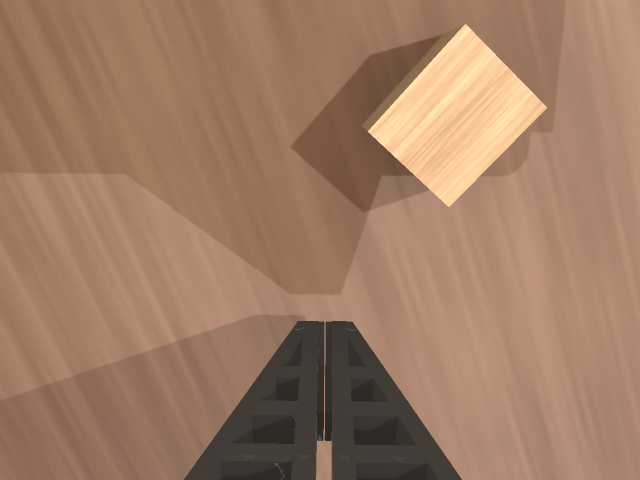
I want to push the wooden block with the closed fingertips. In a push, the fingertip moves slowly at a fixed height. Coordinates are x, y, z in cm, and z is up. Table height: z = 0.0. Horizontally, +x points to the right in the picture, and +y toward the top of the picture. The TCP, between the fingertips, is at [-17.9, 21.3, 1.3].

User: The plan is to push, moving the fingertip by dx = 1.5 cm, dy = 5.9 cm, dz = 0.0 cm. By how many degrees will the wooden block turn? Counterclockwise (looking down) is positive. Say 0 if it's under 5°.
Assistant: -45

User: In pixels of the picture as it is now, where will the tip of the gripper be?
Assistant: [399, 69]
